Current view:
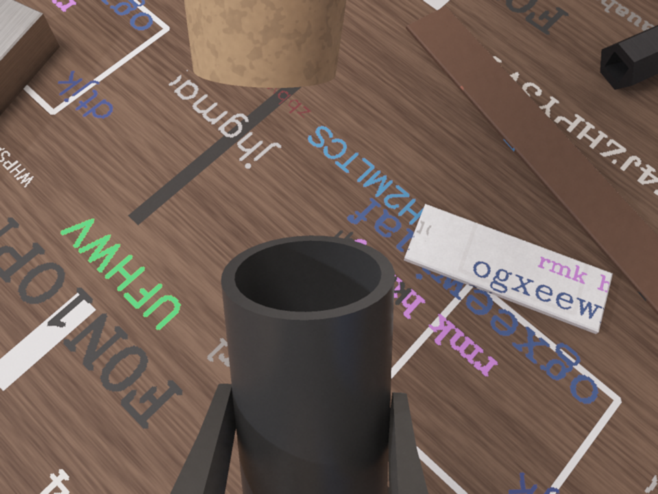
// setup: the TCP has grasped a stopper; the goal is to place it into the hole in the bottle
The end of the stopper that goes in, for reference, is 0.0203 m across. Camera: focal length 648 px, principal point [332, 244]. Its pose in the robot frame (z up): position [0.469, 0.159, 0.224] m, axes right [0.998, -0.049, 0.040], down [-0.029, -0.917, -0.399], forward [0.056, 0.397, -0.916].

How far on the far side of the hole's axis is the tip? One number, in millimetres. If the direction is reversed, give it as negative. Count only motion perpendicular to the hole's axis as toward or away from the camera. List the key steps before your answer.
Tip at [265, 71], hole at [308, 272]
Gap along the axis ≈ 28.9 mm
Pushed straight in, it lands at [277, 287]
Its miss has a component of 13.6 px toward the camera
Scale that way ≈ 3.54 px/mm
Offset = 13.6 / 3.54 = 3.8 mm
So: -3.8

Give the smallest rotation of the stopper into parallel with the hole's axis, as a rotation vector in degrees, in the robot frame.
[0, -3, 2]

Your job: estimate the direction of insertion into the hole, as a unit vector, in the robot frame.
[0.01, -0.65, -0.76]

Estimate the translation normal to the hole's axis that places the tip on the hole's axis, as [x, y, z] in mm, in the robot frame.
[4.2, 3.0, -2.5]

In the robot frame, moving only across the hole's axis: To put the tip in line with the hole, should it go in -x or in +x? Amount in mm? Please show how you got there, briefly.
Move right ≈ 4.3 mm, along [1.00, 0.02, 0.00]
Move away from the camera ≈ 3.8 mm, along [-0.01, 0.76, -0.65]
x: 4.3 × 1.0 + 3.8 × -0.01 = 4.3 mm
So: +x, 4.3 mm

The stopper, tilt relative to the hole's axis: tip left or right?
Left

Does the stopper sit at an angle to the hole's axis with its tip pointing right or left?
Left

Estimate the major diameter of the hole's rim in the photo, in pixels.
146 px

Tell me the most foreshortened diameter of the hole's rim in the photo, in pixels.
71 px

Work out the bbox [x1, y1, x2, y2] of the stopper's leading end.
[194, 58, 335, 87]

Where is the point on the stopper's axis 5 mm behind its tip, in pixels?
[265, 26]

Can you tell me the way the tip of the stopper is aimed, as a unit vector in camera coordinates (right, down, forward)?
[-0.05, 0.90, 0.44]

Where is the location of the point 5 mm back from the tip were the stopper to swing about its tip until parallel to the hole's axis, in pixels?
[262, 26]

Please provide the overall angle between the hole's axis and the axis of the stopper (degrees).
4°
